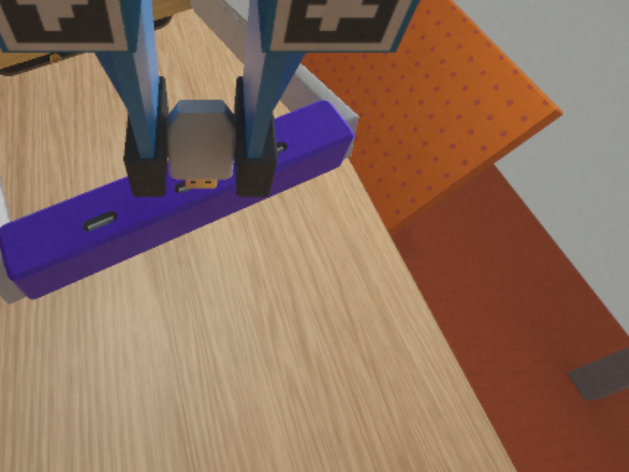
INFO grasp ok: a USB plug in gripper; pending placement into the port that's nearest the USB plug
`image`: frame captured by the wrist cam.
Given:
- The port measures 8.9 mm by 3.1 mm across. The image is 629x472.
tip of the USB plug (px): [200, 184]
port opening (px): [190, 183]
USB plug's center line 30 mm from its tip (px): [201, 111]
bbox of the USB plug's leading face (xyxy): [184, 180, 217, 188]
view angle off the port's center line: 29°
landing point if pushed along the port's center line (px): [200, 193]
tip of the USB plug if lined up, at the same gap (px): [190, 174]

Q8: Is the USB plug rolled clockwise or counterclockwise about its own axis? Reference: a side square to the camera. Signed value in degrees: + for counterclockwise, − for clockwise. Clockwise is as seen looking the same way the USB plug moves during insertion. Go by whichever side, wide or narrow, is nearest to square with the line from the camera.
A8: 0

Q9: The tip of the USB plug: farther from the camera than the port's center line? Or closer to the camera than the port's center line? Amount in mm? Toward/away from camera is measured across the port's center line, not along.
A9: closer, 3.0 mm

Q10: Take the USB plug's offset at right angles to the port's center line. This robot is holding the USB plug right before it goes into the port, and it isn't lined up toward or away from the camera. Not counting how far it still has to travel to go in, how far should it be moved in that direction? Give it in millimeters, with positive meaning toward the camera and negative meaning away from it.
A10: -3.0 mm

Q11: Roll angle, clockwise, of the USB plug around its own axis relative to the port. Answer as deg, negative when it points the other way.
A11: 25

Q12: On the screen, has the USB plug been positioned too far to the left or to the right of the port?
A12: It has been positioned too far to the right.
